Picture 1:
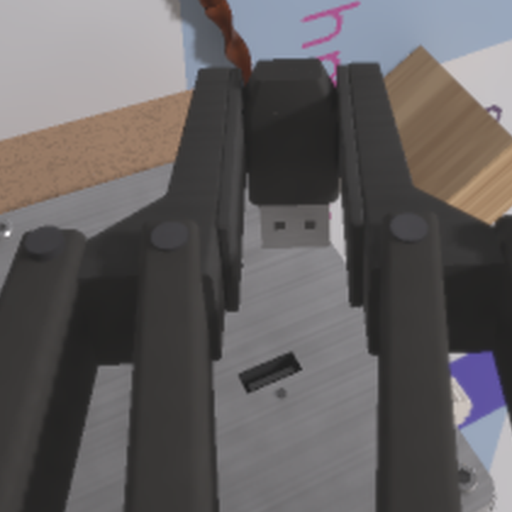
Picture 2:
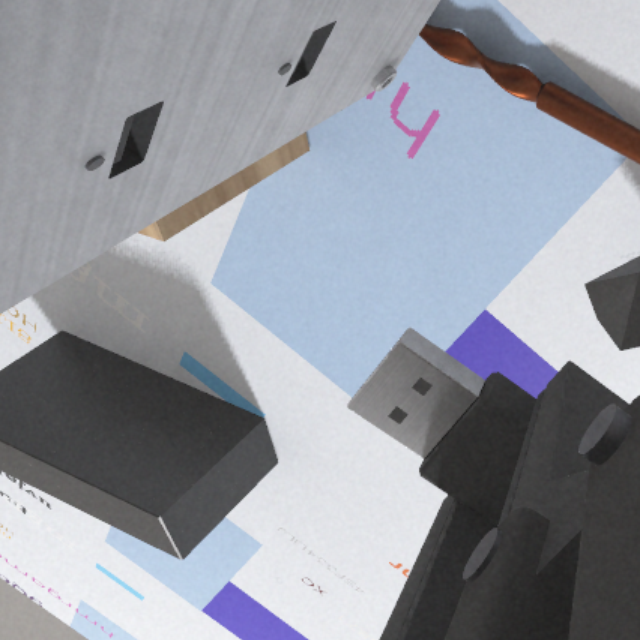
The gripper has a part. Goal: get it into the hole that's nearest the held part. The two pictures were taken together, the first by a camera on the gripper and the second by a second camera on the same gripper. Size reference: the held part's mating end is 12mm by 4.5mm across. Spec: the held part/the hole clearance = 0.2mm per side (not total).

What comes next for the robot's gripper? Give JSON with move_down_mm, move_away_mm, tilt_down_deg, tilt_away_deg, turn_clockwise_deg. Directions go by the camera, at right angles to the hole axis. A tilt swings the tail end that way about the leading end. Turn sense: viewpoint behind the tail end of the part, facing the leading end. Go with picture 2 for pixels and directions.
{"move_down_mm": -1.2, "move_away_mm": -3.6, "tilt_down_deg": 6, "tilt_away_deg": 0, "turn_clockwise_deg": -27}
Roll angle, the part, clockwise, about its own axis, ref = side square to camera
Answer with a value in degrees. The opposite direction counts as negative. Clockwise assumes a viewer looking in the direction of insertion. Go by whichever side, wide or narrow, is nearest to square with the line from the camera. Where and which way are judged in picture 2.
-33
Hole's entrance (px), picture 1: (270, 372)
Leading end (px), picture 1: (296, 239)
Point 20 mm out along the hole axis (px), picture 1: (275, 309)
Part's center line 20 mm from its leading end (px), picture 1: (292, 152)
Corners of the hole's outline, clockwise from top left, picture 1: (236, 374), (292, 350), (303, 370), (246, 394)
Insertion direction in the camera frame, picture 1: [-0.07, 0.81, 0.58]
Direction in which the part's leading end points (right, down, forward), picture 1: [0.03, 0.85, 0.53]
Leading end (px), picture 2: (377, 366)
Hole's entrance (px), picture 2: (135, 141)
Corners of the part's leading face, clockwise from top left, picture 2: (410, 325), (398, 340), (344, 407), (358, 390)
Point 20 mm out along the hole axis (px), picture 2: (276, 264)
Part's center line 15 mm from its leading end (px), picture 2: (475, 433)
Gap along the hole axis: 36.6 mm
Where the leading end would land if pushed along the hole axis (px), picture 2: (136, 155)
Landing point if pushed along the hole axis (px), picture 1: (284, 361)
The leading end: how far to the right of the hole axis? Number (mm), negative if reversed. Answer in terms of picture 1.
2.7
